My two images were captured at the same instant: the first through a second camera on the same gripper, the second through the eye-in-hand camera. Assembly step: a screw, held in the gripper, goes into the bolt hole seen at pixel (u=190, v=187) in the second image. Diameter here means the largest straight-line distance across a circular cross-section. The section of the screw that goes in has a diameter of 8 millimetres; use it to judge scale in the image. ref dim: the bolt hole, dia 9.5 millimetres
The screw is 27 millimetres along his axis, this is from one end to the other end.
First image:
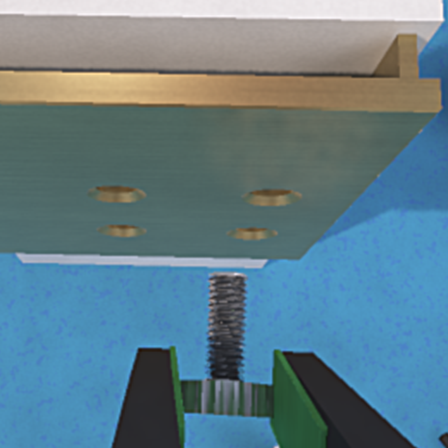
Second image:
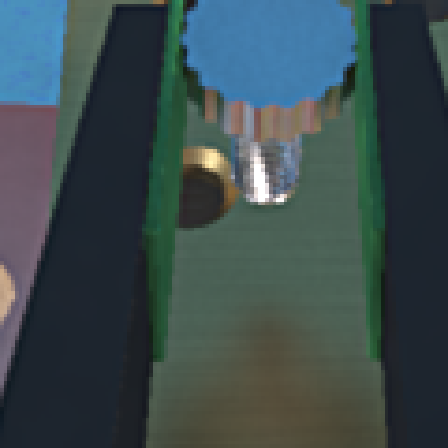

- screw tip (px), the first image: (228, 275)
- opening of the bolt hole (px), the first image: (271, 197)
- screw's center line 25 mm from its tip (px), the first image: (223, 405)
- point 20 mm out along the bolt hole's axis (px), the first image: (272, 290)
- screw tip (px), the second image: (265, 176)
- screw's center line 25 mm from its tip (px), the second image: (269, 48)
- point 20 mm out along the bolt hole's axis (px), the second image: (182, 98)
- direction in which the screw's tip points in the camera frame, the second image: [-0.03, 0.65, 0.76]
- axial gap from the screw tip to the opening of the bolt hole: 19.2 mm
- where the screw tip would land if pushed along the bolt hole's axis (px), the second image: (268, 259)
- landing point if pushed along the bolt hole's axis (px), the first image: (228, 181)

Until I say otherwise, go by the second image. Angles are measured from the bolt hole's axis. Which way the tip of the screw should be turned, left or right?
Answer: It should be turned to the right.

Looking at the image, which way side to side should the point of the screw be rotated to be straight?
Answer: Right

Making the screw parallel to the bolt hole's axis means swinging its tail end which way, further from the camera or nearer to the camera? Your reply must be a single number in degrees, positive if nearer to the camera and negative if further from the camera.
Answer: 0.4

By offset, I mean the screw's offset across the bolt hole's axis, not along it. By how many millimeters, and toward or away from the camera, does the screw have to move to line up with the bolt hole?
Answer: 11.7 mm away from the camera.

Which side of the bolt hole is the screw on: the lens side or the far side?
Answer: the lens side
